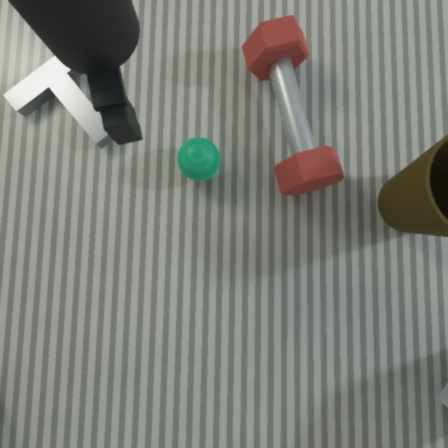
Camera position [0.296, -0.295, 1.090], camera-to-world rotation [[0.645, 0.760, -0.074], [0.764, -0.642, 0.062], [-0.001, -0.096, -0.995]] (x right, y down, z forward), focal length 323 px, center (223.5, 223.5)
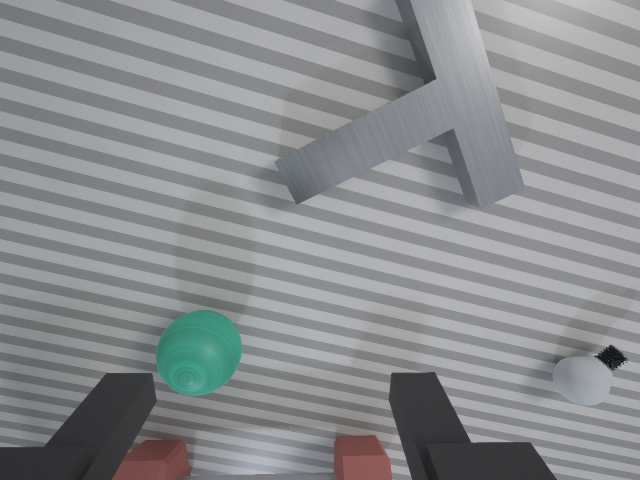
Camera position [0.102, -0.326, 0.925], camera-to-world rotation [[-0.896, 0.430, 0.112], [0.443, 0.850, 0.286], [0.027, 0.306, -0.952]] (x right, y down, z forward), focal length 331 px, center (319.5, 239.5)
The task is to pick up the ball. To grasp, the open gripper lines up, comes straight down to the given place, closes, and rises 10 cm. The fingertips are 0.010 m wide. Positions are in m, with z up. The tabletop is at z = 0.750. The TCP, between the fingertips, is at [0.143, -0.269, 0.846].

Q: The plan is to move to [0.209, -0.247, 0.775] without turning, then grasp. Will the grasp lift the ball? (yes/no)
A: yes
